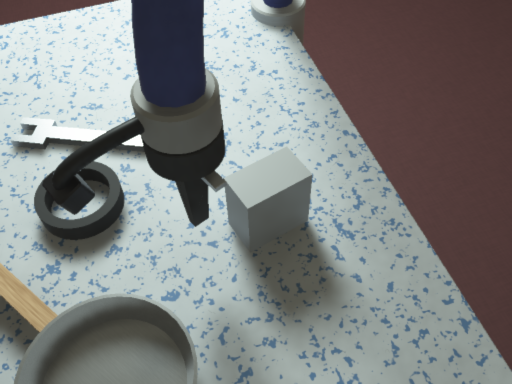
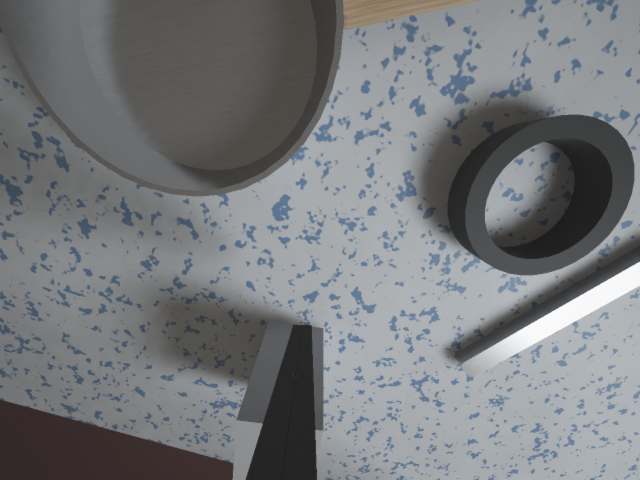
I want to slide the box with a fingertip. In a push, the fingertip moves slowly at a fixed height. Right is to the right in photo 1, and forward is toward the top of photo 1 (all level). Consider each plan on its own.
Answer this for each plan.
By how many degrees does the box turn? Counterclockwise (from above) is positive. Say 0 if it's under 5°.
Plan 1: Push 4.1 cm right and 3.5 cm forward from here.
-7
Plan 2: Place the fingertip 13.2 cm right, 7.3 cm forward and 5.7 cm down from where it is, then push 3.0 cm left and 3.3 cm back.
-11
